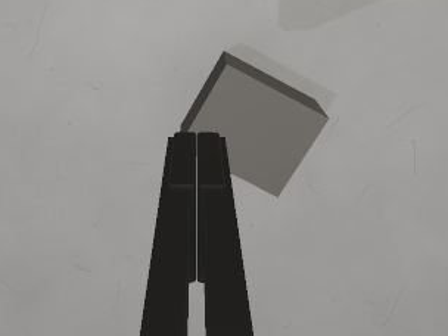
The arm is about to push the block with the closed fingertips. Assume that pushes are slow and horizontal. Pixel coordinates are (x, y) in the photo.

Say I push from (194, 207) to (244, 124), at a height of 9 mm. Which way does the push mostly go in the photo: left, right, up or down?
up

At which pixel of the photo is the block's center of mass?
(250, 122)

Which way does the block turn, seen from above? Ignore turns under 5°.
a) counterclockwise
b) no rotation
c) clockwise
b
